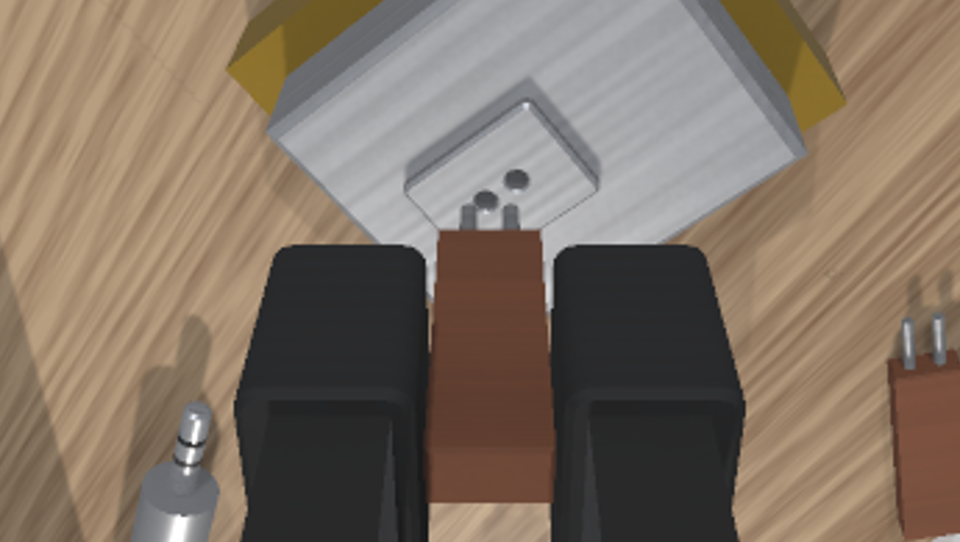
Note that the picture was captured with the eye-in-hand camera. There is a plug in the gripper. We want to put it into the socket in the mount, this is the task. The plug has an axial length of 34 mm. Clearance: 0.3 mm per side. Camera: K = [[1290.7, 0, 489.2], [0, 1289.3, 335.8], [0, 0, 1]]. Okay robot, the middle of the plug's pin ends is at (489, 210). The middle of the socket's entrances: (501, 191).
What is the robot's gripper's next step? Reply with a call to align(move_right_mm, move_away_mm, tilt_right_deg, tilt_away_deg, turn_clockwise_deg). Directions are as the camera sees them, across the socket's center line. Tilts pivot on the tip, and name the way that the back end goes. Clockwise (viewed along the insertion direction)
align(0.9, 2.4, -2, 2, -39)
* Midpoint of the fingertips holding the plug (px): (489, 363)
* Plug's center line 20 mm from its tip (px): (489, 347)
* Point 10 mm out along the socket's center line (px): (498, 251)
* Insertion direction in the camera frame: [0.03, -0.59, 0.81]
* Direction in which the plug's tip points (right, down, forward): [0.00, -0.56, 0.83]
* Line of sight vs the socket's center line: 30°
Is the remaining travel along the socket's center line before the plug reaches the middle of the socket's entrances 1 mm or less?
No
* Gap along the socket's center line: 7.6 mm
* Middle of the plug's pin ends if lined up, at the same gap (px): (498, 236)
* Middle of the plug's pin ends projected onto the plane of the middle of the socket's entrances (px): (492, 166)
